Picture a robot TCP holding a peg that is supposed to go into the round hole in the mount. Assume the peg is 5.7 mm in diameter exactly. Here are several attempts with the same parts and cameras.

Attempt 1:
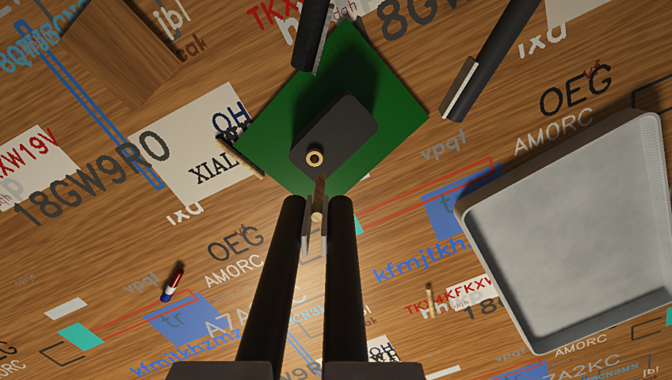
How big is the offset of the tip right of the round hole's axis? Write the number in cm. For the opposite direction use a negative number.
0.42
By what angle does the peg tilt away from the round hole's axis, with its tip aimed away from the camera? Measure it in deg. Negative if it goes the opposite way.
-2.1

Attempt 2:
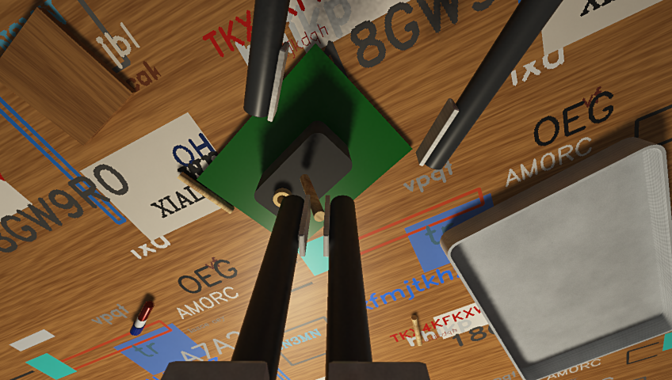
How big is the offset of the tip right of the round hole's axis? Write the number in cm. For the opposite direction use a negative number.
1.15
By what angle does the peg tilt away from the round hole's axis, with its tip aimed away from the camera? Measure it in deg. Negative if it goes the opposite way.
3.1

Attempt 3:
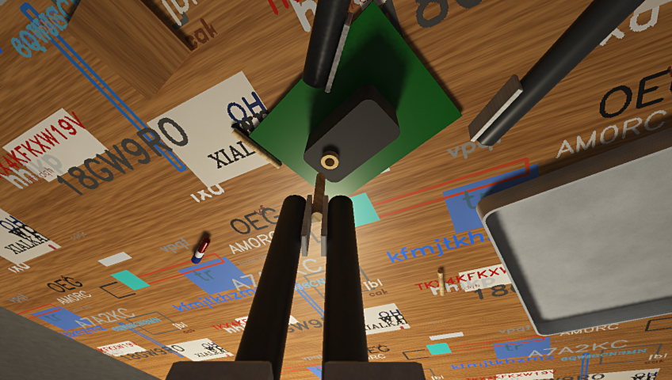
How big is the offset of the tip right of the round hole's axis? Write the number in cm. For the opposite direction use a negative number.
-0.41
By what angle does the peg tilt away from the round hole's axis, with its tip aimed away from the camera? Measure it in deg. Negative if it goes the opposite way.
11.4

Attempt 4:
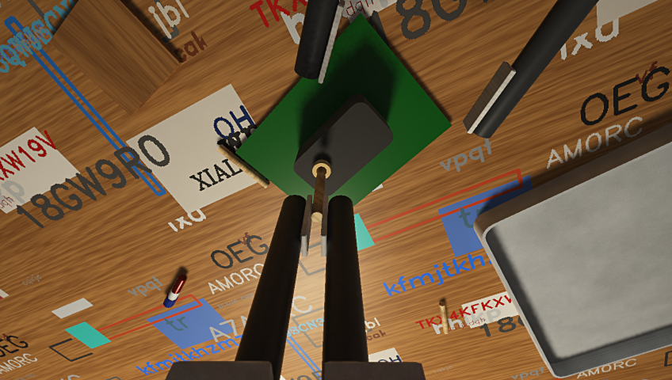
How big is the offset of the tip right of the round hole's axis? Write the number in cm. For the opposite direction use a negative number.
0.00
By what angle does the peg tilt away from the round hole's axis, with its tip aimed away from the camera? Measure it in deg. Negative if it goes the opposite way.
0.0

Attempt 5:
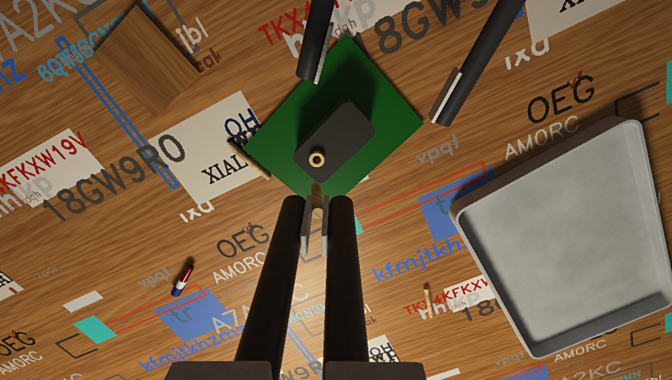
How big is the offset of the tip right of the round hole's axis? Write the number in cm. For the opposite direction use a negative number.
0.08
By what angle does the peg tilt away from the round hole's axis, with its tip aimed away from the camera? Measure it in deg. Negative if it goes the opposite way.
7.3
